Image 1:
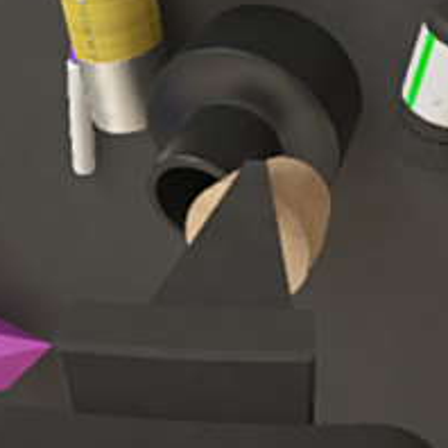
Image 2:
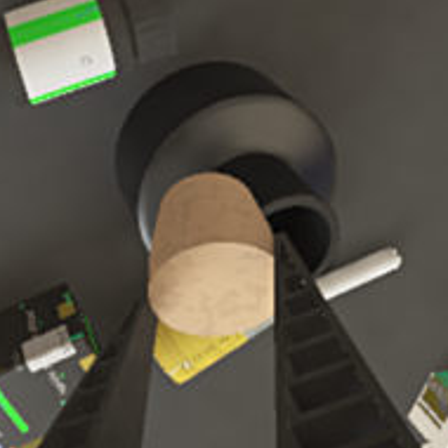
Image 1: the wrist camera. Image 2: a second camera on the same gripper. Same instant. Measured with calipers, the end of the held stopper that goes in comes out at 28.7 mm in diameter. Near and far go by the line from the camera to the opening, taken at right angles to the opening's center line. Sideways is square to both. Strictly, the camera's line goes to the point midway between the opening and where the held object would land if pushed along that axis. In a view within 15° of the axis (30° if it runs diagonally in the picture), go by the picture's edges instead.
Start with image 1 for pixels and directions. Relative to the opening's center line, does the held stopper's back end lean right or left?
left
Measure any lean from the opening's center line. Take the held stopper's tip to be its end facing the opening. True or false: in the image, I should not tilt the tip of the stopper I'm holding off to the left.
False
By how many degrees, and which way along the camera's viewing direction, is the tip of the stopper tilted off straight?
14° away from the camera
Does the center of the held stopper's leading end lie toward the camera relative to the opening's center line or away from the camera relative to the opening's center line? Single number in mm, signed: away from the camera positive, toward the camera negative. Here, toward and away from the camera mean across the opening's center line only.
-26.4
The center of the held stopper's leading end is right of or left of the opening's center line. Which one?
right
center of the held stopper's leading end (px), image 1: x=288, y=199
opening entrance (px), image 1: x=198, y=205
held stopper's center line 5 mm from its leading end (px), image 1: x=281, y=207
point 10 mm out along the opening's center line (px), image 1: x=185, y=228
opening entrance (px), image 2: x=286, y=250
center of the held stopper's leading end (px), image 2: x=207, y=210
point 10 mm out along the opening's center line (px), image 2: x=301, y=269
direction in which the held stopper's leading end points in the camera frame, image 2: [-0.22, -0.60, 0.77]
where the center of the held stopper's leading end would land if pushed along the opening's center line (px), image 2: x=199, y=199
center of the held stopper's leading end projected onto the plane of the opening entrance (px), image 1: x=294, y=185
